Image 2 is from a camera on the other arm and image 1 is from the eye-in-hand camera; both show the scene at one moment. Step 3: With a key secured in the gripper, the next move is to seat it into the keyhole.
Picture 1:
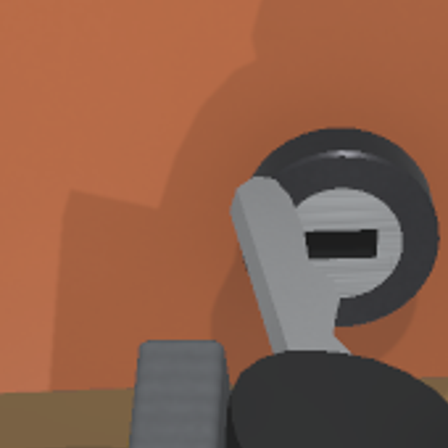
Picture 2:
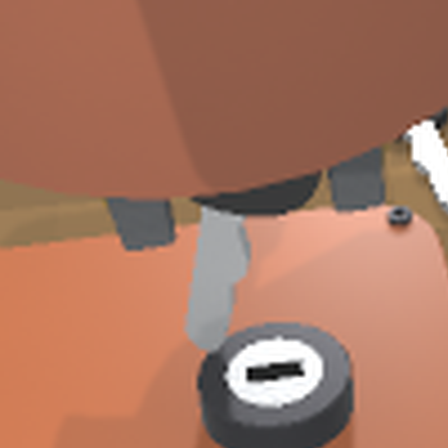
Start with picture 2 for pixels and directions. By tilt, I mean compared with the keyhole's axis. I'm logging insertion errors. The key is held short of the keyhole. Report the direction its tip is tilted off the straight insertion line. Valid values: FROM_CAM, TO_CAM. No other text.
FROM_CAM
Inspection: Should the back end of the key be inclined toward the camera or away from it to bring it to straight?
The back end should be inclined 8° away from the camera.
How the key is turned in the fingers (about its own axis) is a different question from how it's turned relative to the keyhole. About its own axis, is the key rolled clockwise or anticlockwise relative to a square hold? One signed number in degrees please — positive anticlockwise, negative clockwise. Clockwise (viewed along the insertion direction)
-19
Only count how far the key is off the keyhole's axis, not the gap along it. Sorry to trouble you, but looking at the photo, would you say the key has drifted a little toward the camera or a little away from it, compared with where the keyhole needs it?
away
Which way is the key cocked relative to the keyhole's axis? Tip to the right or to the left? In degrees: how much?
left, 11°
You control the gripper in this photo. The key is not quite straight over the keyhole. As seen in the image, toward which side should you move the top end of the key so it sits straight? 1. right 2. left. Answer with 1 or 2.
2
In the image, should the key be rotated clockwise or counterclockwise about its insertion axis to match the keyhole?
counterclockwise
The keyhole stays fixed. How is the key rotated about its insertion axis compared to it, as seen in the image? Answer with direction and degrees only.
clockwise 17 degrees
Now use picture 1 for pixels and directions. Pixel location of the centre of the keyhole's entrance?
[341, 244]
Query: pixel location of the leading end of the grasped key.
[261, 188]
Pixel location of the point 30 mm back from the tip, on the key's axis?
[327, 380]
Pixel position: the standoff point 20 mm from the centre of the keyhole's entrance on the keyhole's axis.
[353, 345]
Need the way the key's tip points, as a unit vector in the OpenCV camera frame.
[-0.24, -0.63, 0.73]
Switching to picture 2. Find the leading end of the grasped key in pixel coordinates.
[209, 343]
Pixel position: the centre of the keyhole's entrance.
[275, 371]
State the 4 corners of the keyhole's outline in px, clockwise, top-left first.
[245, 367], [301, 359], [304, 376], [247, 384]
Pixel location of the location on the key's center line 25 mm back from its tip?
[229, 221]
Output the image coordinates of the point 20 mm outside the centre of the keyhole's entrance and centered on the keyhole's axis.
[264, 262]
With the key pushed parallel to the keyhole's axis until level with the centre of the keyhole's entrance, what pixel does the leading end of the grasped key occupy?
[210, 346]
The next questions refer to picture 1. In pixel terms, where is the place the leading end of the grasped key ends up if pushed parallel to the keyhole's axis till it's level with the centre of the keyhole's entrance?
[260, 186]
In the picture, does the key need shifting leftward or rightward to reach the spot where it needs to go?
It needs shifting rightward.
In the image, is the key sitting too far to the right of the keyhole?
No
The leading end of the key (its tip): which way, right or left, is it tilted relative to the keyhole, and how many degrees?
Left, 10°
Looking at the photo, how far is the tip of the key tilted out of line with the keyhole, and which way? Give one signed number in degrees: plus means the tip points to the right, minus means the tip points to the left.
-10°
